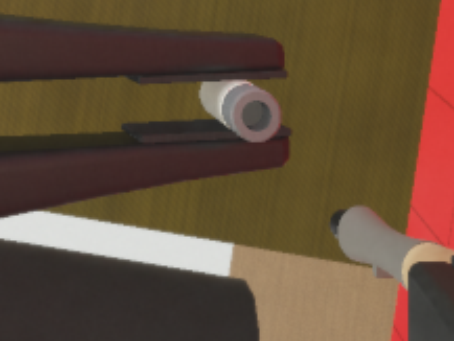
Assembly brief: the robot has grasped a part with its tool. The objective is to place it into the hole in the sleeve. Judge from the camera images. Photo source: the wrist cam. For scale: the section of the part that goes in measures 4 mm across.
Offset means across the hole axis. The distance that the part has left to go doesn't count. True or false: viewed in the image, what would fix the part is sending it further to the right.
False
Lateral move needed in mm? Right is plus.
-7.1 mm
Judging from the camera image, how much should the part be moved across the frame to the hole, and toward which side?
7.1 mm toward the left
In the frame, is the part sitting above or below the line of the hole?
Below
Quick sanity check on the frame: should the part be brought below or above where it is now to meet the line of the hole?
Above
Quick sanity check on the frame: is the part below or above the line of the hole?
Below
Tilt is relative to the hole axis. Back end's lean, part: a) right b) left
a
